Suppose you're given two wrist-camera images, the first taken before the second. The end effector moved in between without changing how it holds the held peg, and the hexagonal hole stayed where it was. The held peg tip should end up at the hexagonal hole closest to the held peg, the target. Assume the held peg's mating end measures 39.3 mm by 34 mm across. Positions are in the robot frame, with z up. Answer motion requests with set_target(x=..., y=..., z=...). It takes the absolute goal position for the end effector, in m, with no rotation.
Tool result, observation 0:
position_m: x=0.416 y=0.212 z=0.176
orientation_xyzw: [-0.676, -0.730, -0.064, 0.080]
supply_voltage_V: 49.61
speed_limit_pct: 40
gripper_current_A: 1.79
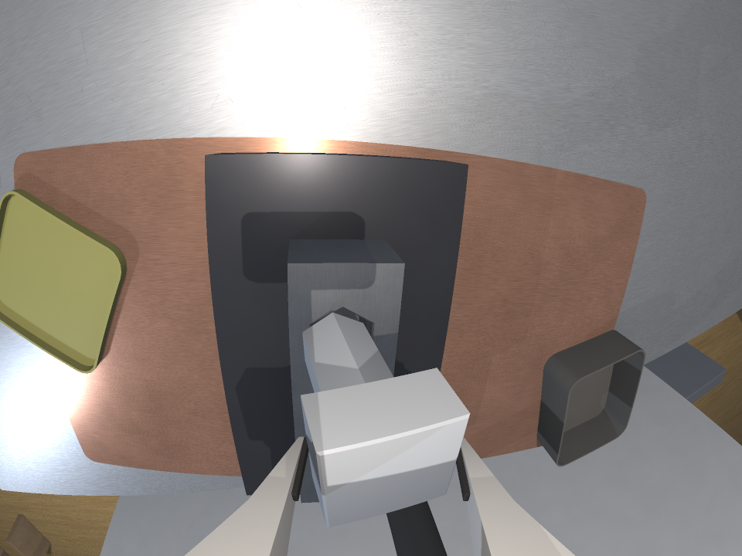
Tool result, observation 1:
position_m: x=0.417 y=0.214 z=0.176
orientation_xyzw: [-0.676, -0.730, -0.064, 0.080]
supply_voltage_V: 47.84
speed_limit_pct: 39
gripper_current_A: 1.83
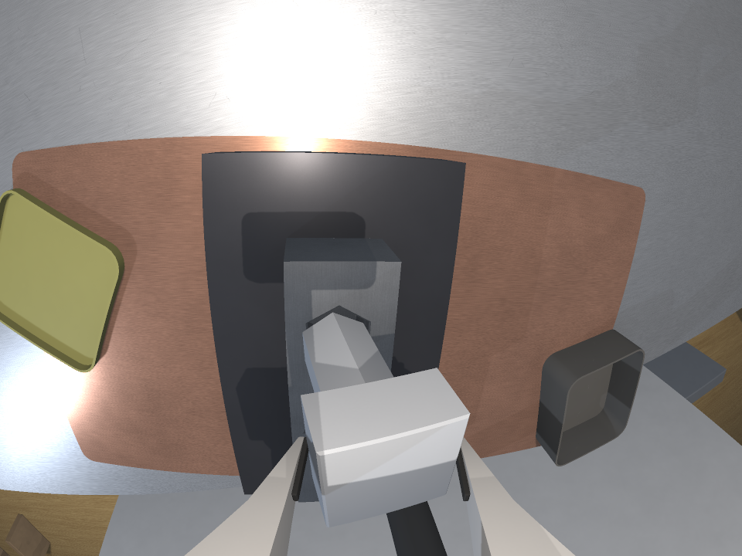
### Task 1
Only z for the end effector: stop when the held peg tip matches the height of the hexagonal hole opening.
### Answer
set_target(x=0.417, y=0.214, z=0.171)
